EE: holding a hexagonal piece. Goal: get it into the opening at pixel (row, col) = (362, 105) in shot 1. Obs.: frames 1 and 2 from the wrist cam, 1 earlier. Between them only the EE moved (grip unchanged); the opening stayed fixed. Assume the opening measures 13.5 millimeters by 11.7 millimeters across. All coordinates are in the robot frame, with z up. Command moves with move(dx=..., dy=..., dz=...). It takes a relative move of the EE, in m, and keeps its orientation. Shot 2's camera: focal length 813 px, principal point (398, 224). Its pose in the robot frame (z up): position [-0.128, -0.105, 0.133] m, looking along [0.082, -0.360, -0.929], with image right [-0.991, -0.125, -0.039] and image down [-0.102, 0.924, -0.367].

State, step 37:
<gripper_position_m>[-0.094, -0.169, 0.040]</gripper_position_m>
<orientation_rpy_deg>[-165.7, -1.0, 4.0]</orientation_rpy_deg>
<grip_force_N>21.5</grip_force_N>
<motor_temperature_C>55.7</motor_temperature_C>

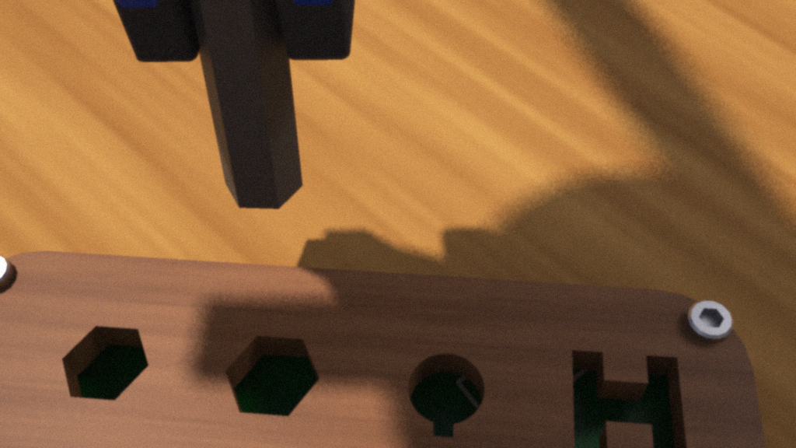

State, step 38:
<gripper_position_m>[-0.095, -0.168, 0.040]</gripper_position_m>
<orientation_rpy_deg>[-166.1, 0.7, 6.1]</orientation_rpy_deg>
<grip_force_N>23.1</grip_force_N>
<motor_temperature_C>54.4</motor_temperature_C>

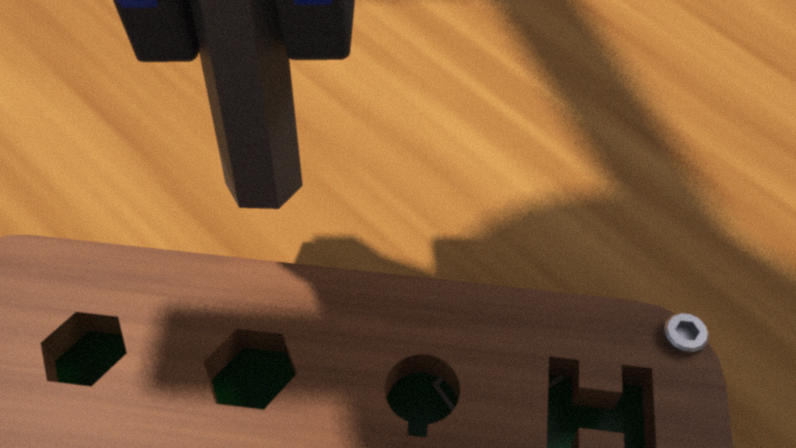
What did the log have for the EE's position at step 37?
[-0.094, -0.169, 0.040]
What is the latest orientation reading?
[-166.1, 0.7, 6.1]
